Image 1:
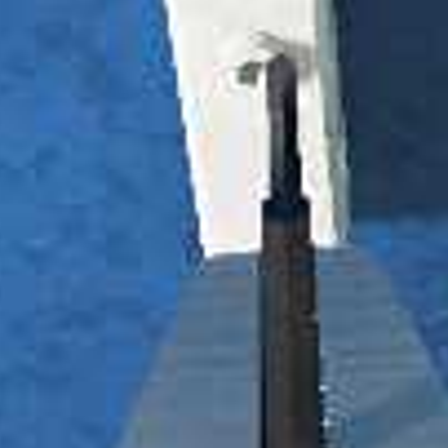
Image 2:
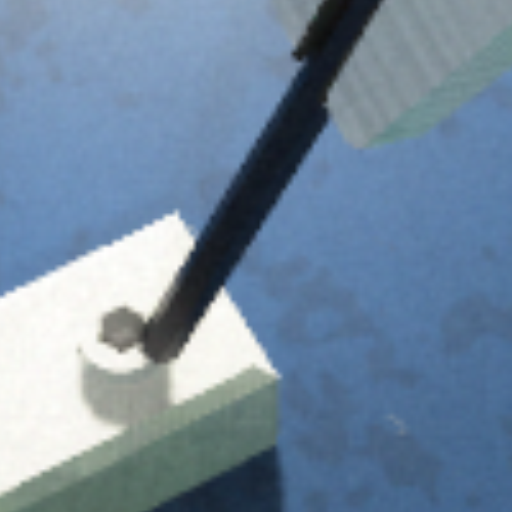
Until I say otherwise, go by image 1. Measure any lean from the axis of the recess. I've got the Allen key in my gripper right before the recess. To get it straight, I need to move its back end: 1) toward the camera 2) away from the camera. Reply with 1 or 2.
2
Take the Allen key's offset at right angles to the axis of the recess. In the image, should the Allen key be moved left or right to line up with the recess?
Left
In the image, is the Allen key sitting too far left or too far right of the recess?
Right
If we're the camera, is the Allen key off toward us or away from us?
toward us
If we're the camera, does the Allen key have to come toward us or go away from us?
away from us
